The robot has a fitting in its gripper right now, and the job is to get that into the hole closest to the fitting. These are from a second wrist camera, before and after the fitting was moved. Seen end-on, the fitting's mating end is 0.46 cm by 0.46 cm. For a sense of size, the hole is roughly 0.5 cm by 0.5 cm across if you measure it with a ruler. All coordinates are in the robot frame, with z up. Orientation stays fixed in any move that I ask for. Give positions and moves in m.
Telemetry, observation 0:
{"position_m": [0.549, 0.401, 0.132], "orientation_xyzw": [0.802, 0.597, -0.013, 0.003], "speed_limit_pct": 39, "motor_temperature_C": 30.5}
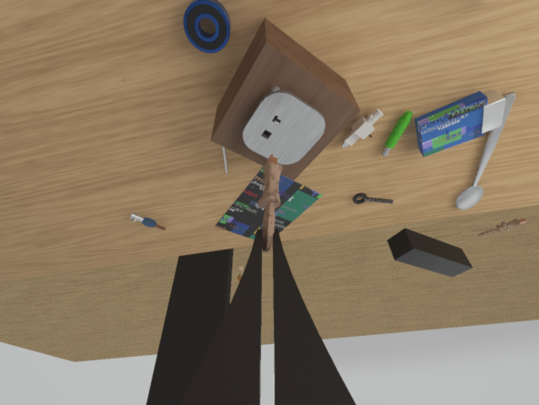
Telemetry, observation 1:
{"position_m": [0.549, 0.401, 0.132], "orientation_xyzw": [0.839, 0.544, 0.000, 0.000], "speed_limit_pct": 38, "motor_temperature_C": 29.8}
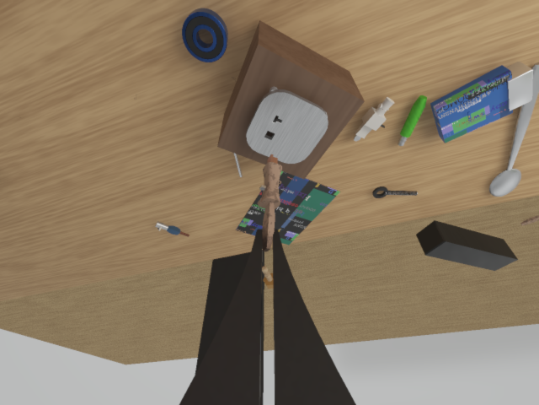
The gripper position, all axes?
[0.549, 0.401, 0.132]
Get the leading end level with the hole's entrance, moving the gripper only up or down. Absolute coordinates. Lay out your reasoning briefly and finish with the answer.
Now at [0.549, 0.401, 0.132]
Move by [0.000, 0.000, -0.035]
x: 0.549 + 0.000 = 0.549
y: 0.401 + 0.000 = 0.401
z: 0.132 - 0.035 = 0.097
Answer: [0.549, 0.401, 0.097]
